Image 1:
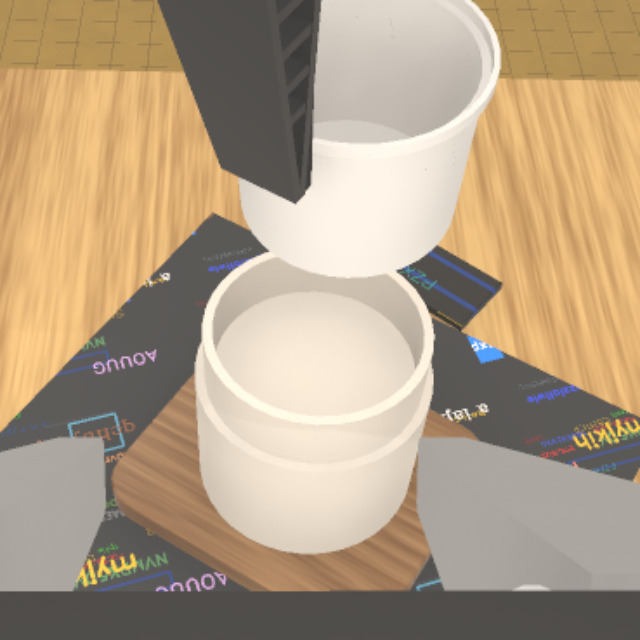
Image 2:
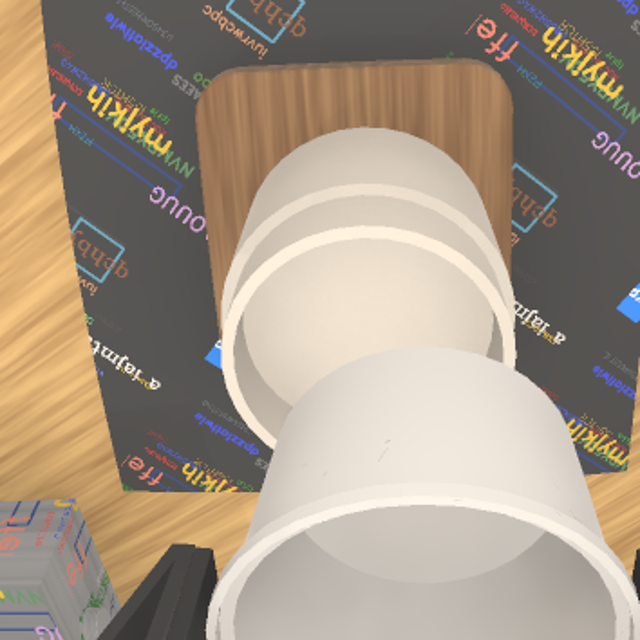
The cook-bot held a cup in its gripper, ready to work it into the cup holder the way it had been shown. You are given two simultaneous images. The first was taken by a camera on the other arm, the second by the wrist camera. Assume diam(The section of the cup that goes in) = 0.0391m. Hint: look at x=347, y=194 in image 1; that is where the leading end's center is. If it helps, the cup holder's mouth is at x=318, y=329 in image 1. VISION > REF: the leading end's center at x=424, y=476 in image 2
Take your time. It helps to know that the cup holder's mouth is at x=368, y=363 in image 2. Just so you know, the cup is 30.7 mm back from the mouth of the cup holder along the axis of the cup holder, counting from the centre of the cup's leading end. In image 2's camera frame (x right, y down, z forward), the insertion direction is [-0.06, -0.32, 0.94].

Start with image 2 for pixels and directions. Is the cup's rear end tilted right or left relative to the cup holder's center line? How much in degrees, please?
left, 4°
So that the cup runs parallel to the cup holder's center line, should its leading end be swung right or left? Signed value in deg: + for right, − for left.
-4
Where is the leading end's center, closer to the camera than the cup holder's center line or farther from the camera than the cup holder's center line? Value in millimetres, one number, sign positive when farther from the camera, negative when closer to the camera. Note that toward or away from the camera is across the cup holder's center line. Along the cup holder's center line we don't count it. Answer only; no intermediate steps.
-0.2
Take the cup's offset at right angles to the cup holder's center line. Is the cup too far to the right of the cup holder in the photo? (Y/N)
Y
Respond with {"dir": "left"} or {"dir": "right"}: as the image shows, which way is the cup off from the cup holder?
{"dir": "right"}
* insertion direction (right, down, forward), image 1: [-0.03, 0.57, 0.82]
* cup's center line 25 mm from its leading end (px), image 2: x=424, y=614
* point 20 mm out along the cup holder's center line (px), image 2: x=369, y=434
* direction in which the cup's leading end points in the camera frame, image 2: [0.00, -0.32, 0.95]
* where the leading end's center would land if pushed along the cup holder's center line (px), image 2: x=412, y=359
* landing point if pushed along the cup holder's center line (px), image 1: x=334, y=306
